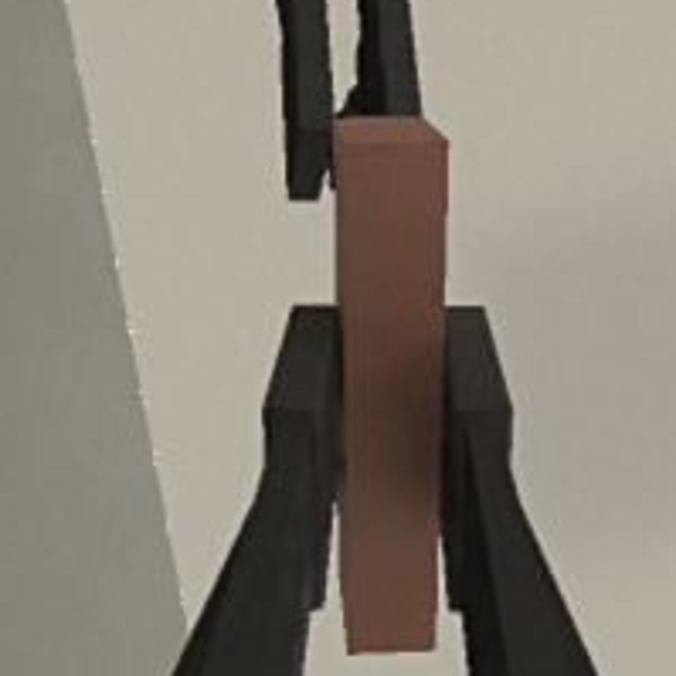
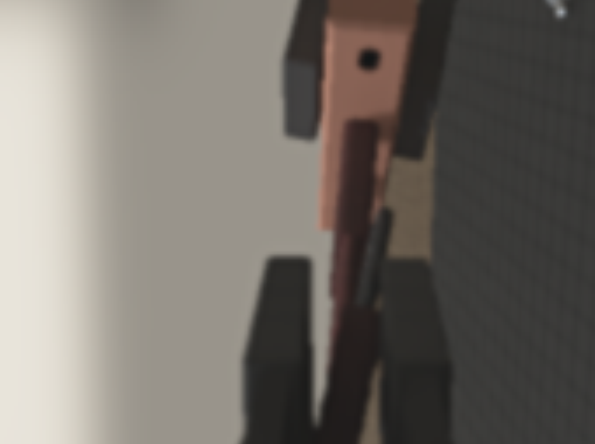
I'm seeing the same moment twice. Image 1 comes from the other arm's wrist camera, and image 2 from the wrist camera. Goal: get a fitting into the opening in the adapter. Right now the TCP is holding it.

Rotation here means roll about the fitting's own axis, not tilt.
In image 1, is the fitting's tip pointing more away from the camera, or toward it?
Toward

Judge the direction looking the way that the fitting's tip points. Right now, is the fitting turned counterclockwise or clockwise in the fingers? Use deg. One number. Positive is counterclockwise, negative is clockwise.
-1
